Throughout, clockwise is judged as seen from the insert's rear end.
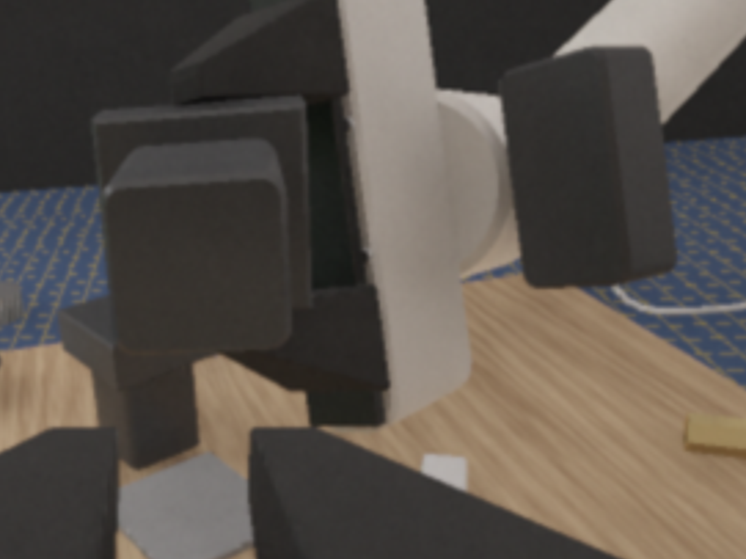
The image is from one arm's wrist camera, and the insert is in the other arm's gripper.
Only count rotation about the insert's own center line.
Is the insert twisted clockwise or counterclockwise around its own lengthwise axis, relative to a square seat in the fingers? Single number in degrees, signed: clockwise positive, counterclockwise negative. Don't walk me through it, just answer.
-5
